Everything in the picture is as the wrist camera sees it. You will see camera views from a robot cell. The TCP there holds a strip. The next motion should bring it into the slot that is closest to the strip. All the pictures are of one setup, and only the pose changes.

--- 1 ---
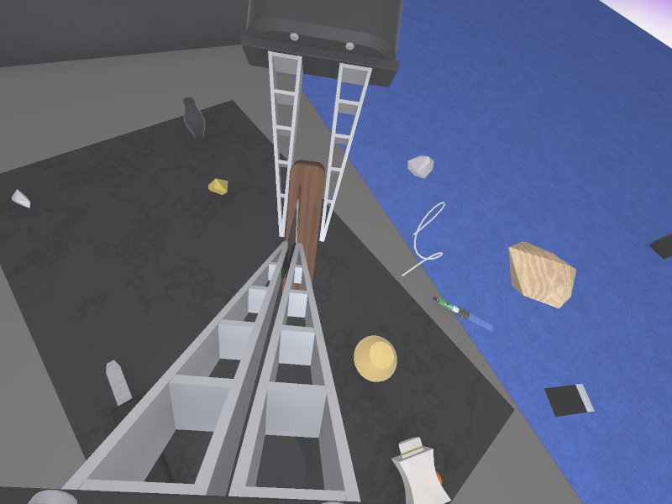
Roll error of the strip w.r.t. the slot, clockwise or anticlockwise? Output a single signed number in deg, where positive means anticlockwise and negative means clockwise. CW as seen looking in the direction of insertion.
2
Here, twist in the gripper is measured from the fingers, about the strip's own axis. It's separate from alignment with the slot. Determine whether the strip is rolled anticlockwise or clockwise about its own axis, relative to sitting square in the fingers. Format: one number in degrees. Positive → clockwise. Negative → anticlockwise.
-2
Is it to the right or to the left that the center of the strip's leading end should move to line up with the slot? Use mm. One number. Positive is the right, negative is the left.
-2
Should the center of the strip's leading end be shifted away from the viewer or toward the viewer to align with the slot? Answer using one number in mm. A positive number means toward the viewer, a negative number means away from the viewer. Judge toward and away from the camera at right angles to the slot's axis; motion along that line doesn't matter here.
6
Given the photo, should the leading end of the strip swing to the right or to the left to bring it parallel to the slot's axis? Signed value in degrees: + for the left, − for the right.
-2
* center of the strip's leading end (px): (297, 222)
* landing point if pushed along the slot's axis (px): (298, 218)

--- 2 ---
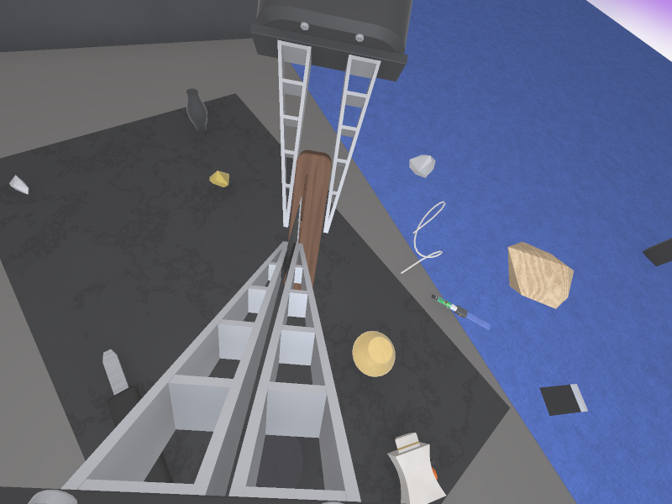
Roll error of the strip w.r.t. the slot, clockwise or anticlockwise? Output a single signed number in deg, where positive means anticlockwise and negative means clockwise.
2
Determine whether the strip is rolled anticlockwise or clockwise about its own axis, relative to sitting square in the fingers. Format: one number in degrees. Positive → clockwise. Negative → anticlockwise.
0
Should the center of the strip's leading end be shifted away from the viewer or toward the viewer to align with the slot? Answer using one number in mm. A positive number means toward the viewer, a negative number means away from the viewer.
10
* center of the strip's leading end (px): (299, 218)
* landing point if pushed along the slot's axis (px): (301, 213)

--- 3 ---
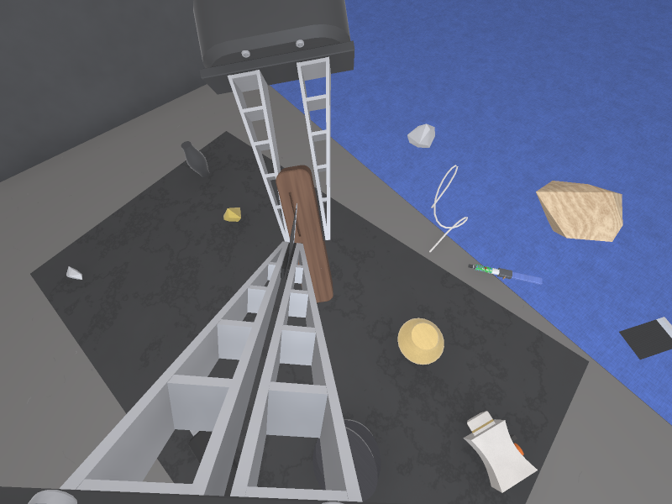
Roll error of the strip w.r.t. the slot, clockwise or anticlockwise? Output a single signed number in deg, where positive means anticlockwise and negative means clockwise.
-17
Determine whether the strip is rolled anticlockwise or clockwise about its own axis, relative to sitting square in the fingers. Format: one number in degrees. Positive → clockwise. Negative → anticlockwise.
0
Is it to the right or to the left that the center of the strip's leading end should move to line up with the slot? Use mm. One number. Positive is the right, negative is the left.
-2
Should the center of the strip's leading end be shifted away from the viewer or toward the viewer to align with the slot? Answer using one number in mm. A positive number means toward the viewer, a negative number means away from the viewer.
4
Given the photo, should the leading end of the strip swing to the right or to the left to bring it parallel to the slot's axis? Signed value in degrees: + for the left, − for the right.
-2
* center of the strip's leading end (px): (295, 225)
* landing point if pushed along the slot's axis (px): (296, 221)
